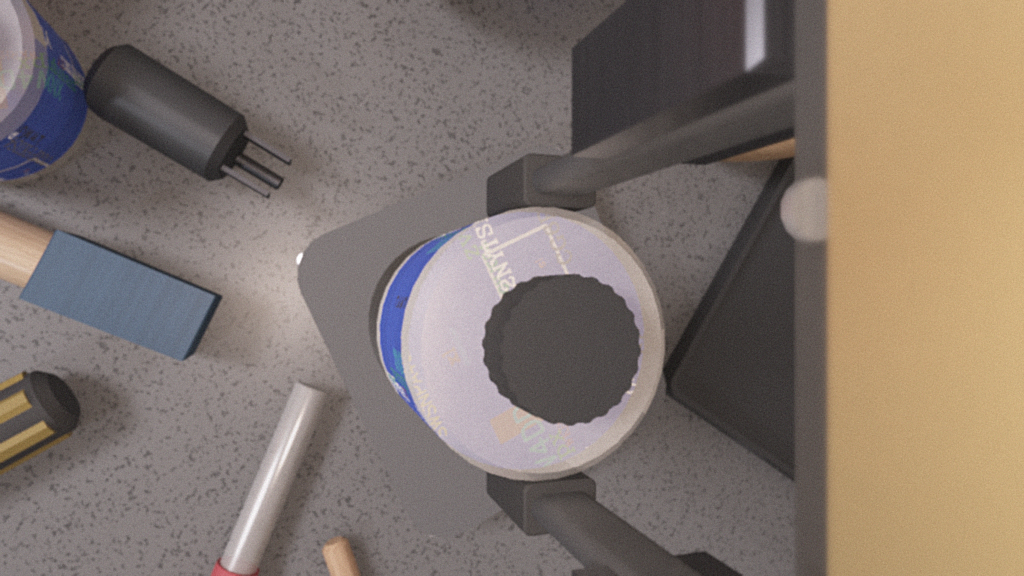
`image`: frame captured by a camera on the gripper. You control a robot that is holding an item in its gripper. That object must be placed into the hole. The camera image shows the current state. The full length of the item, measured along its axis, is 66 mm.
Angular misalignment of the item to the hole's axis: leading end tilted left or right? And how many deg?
0 deg

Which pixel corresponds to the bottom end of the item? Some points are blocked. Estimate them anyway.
[476, 328]

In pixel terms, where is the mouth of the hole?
[456, 320]

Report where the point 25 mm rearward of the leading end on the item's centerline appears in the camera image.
[504, 334]

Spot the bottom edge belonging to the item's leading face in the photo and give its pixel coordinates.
[476, 420]

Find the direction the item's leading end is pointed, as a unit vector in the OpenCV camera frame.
[-0.31, 0.00, 0.95]

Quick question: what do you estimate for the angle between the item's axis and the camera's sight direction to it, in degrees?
15 deg

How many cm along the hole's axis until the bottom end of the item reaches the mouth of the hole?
Can't tell exactly from nearly end-on: about 3.50 to 5.90 cm. A side view would help.

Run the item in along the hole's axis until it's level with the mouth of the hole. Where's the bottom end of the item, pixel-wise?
[441, 321]

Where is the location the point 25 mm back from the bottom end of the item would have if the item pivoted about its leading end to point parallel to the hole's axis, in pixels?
[504, 334]
